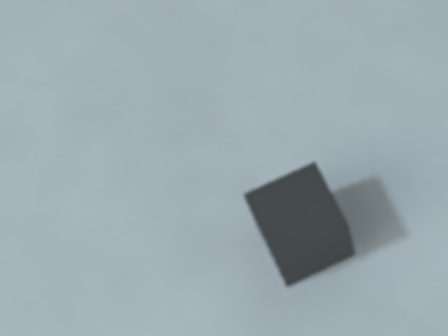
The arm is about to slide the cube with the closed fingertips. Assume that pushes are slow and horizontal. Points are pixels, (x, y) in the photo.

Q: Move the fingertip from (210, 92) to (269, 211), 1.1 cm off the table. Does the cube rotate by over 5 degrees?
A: Yes
